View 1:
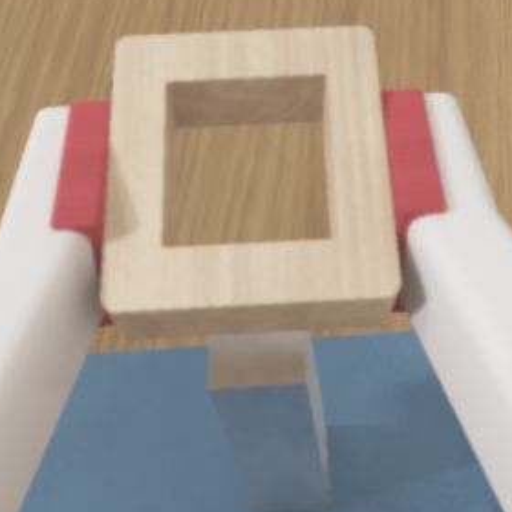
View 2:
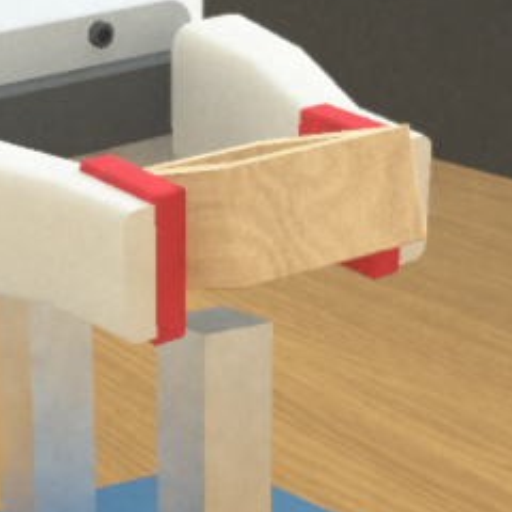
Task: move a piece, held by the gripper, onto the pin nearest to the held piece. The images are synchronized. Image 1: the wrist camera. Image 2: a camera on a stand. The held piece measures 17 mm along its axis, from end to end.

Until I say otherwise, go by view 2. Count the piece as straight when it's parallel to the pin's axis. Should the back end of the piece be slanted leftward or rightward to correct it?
It should be slanted rightward.

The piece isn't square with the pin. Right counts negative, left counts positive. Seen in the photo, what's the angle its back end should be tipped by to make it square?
-10°

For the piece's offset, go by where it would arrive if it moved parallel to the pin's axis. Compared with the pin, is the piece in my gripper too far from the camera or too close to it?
It's too close to the camera.

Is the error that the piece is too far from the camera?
No

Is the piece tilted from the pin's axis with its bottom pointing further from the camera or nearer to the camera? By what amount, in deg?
Nearer, 6°
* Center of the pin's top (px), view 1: (256, 335)
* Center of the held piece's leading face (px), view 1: (251, 198)
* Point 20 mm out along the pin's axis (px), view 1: (240, 272)
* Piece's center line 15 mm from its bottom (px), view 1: (248, 162)
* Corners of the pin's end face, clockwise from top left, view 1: (210, 290), (302, 284), (306, 382), (207, 389)
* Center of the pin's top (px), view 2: (213, 319)
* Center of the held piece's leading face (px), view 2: (265, 264)
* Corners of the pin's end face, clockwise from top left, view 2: (155, 317), (222, 305), (272, 322), (204, 335)
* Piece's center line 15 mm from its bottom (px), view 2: (249, 167)
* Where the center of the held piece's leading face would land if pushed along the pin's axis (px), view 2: (264, 339)
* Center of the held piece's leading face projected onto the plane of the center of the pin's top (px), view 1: (260, 237)

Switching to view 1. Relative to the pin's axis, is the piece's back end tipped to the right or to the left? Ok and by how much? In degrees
Right, 2°

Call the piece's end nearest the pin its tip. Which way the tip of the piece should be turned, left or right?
It should be turned to the right.
